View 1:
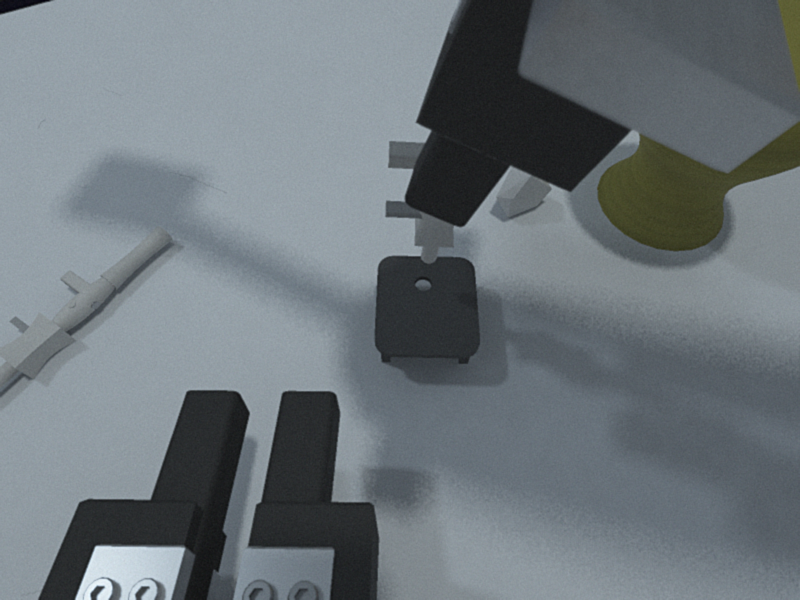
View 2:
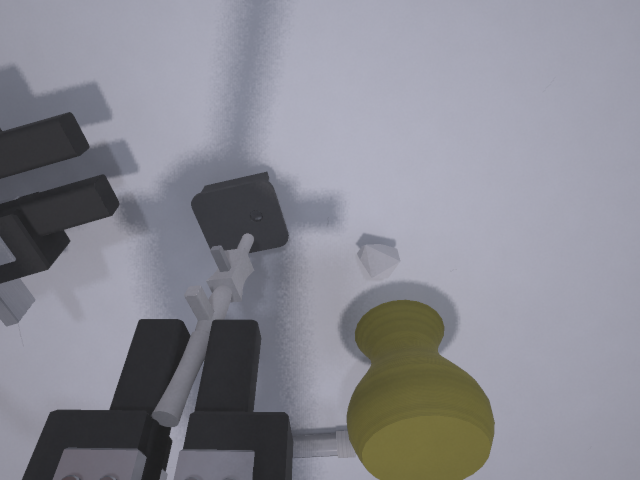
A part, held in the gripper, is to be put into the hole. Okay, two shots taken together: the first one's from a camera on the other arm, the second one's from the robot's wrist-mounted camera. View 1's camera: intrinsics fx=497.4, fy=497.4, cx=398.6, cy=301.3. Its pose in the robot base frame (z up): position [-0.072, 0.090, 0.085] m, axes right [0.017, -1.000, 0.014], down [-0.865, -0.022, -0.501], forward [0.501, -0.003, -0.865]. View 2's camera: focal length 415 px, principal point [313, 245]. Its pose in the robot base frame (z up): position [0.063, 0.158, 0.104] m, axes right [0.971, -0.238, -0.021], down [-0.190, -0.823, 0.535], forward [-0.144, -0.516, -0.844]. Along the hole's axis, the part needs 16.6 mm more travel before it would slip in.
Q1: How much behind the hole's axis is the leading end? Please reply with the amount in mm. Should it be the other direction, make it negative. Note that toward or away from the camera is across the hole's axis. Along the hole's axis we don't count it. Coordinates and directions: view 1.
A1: -1.0
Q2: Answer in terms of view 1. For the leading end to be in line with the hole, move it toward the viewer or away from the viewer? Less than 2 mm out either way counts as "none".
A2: none
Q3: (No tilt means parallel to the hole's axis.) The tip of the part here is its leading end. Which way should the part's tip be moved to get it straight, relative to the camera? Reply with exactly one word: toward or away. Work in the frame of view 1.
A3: toward
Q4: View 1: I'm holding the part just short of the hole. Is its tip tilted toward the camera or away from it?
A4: Away from the camera.
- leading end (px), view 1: [428, 256]
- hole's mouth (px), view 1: [423, 283]
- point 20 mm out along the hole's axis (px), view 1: [427, 247]
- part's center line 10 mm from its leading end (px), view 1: [432, 240]
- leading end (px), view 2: [248, 238]
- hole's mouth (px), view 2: [256, 216]
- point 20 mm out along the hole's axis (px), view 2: [249, 240]
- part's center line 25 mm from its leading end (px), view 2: [229, 279]
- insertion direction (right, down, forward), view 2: [0.02, -0.54, 0.84]
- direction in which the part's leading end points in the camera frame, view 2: [0.14, -0.59, 0.80]
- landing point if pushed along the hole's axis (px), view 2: [254, 218]
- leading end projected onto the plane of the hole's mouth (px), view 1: [425, 285]
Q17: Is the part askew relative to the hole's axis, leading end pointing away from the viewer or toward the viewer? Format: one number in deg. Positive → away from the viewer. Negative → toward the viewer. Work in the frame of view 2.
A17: -6
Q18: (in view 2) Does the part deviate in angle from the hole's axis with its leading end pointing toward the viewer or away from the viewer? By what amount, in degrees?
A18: 6° toward
